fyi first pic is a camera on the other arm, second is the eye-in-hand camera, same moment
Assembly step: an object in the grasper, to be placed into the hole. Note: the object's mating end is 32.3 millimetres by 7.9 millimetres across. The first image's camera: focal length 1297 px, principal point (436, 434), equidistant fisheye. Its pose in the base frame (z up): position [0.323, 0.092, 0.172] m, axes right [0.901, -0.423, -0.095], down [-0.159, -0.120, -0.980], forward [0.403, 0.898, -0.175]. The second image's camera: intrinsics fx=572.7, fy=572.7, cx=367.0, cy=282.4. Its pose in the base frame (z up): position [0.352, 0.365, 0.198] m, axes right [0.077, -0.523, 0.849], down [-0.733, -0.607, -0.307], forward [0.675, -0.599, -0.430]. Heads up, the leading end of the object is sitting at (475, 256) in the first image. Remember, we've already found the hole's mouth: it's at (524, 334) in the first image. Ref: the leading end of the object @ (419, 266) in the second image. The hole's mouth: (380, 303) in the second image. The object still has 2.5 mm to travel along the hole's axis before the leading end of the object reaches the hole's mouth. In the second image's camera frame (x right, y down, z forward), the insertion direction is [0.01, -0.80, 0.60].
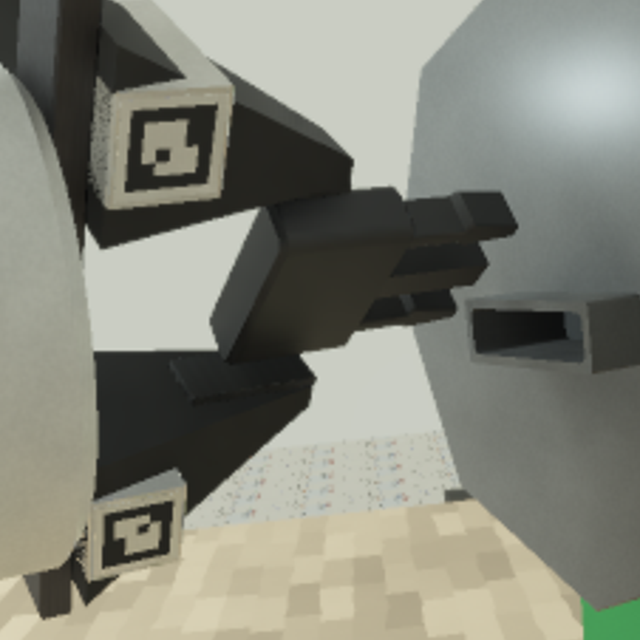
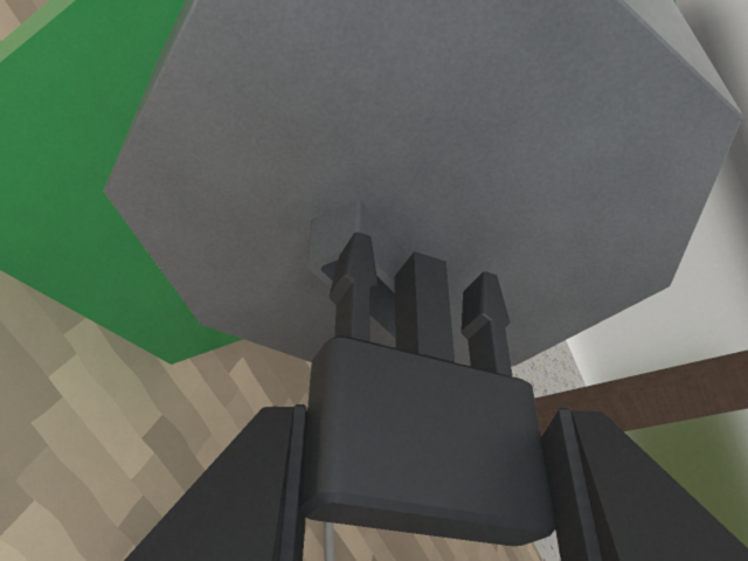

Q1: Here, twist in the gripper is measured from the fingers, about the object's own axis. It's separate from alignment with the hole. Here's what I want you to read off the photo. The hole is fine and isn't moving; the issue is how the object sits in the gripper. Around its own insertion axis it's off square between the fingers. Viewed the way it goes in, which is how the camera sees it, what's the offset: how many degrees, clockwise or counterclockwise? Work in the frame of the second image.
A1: 24 degrees clockwise

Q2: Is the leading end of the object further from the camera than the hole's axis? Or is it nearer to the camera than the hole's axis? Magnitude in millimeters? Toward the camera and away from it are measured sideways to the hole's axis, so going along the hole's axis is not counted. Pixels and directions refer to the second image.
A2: Nearer, 15.1 mm

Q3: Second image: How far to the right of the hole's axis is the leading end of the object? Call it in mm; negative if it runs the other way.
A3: 7.7

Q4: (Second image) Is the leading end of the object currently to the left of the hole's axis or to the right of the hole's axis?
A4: Right

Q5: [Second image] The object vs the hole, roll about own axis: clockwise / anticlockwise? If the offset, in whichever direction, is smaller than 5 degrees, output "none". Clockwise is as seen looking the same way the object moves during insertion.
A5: Anticlockwise

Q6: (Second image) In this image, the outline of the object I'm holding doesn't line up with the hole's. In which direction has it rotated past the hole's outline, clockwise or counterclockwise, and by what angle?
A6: Counterclockwise, 34°.
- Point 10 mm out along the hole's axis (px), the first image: (477, 342)
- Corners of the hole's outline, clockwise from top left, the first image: (470, 308), (581, 312), (585, 363), (474, 353)
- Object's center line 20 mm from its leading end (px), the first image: (377, 268)
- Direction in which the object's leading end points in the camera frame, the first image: [0.85, -0.17, 0.51]
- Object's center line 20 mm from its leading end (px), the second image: (424, 363)
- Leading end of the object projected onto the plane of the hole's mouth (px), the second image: (419, 256)
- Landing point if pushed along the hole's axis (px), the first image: (486, 255)
